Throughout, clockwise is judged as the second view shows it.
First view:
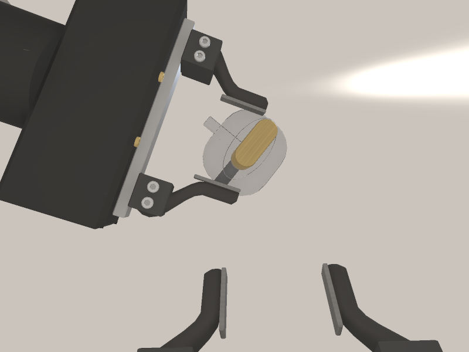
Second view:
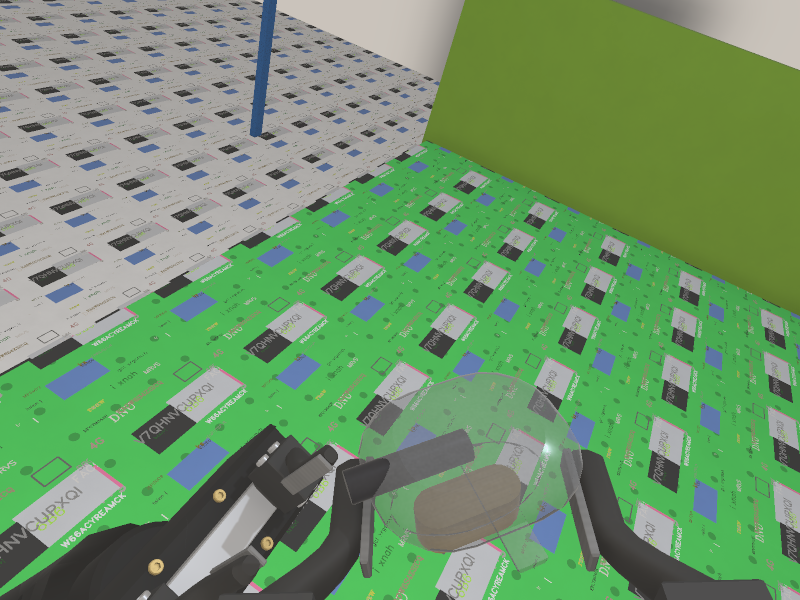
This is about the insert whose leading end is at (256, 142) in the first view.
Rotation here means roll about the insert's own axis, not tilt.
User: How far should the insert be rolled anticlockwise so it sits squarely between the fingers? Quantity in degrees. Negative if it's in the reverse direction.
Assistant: -21
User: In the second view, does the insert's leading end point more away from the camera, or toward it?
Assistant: away
